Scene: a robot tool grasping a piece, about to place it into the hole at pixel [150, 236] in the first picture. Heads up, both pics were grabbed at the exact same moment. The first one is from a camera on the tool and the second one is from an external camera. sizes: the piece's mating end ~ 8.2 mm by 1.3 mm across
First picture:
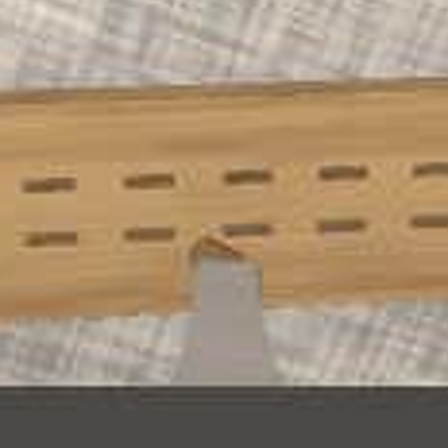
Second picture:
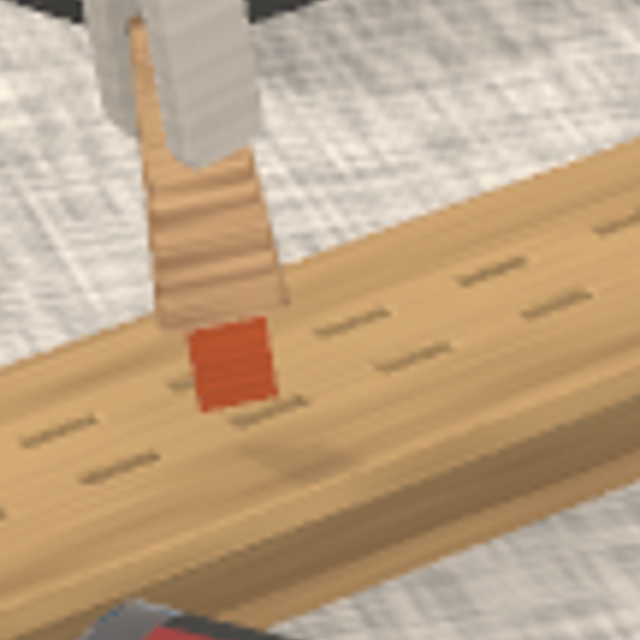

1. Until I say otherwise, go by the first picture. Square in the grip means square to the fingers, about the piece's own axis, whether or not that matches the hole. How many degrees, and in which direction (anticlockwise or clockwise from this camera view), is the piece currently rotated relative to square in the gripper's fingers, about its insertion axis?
28°, clockwise
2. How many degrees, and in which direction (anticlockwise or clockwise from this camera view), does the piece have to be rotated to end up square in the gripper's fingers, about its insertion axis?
28°, anticlockwise
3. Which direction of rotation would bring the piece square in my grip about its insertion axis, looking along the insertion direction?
Counterclockwise
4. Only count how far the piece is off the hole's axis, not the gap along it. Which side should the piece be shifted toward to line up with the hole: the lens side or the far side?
the lens side
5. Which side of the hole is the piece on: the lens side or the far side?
the far side
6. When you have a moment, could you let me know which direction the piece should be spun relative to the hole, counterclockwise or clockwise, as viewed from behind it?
Counterclockwise
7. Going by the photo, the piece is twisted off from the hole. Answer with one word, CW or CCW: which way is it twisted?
CW
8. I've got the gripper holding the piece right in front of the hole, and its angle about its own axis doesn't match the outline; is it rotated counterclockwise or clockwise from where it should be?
It's rotated 28° clockwise from where it should be.
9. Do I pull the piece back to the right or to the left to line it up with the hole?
left
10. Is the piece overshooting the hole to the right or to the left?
right
